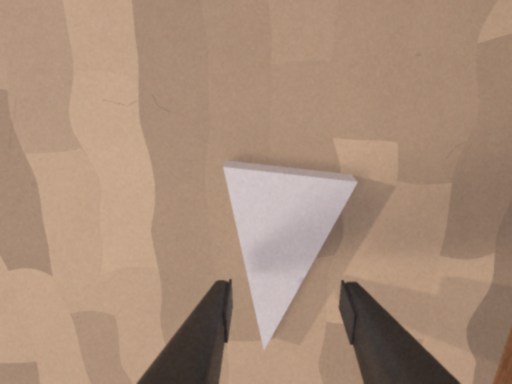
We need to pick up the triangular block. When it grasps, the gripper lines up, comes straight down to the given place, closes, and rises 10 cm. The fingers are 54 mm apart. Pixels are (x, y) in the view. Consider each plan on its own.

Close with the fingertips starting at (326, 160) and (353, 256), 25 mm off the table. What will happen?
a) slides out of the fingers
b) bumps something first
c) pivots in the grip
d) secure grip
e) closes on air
e

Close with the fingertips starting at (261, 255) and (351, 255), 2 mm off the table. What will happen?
A finger hits the triangular block on the way in.

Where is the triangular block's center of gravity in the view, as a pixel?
(279, 236)

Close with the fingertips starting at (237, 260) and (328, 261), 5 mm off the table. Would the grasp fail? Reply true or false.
false

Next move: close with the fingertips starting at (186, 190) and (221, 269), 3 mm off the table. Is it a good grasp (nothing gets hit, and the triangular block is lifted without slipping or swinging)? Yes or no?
No

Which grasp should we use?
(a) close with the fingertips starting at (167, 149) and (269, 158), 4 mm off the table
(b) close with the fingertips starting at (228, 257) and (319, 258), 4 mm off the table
(b)
